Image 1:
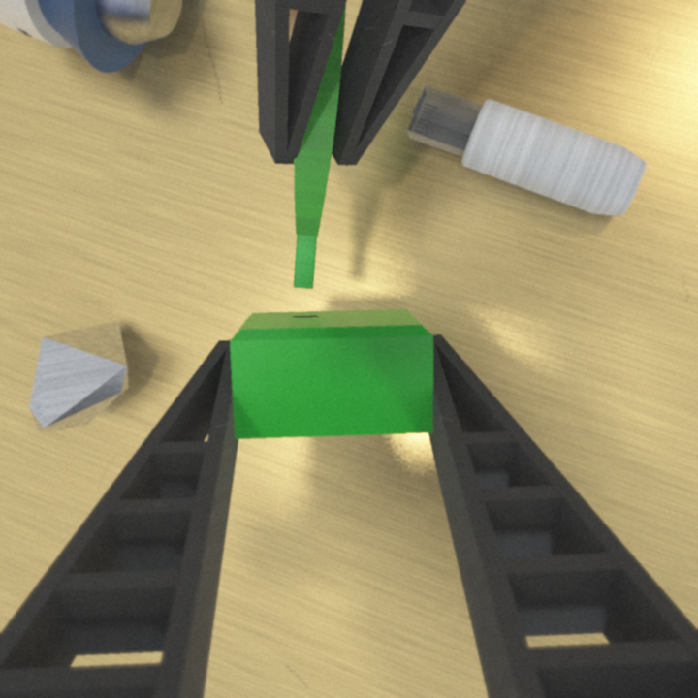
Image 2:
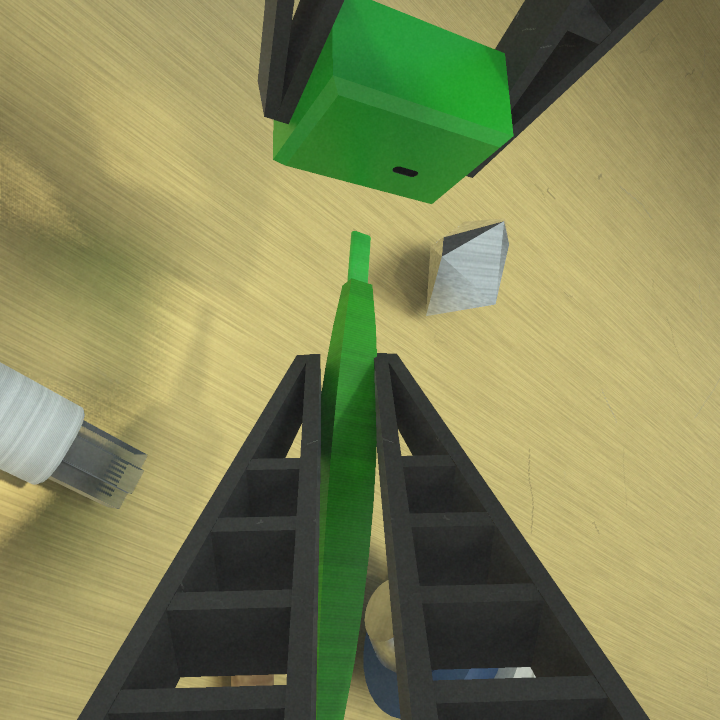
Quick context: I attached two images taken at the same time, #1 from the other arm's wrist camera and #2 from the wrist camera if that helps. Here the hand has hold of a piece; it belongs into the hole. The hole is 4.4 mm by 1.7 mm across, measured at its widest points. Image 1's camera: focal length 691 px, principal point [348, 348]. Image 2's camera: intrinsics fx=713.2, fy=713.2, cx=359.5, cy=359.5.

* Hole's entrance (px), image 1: [305, 316]
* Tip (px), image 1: [303, 288]
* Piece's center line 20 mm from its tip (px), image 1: [311, 180]
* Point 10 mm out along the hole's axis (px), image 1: [303, 256]
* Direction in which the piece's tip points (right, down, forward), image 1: [-0.09, 0.98, 0.18]
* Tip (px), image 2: [361, 234]
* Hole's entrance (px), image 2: [405, 171]
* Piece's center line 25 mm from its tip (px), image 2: [351, 366]
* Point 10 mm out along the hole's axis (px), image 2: [408, 228]
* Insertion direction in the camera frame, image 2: [-0.02, -0.95, 0.30]
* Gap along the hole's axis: 3.2 mm
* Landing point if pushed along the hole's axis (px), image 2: [360, 218]
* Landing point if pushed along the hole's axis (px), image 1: [303, 304]
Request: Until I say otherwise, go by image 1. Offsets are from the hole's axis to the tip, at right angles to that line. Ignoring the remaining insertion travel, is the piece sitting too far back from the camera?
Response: Yes.
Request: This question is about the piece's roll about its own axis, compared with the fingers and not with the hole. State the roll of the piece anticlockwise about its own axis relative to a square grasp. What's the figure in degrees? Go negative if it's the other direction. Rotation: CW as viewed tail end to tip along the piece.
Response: -28
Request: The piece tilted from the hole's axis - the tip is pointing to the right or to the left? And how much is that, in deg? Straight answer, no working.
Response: Left, 6°
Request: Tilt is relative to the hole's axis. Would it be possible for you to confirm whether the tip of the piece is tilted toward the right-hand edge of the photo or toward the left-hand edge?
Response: It is tilted toward the left-hand edge.
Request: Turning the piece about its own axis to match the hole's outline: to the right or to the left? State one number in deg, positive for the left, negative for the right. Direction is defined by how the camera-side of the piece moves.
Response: -1
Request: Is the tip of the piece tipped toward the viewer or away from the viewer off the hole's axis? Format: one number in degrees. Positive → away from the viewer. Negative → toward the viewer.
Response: 1
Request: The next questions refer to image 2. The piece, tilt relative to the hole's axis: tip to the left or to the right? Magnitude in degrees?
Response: Right, 5°
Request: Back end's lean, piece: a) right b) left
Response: b
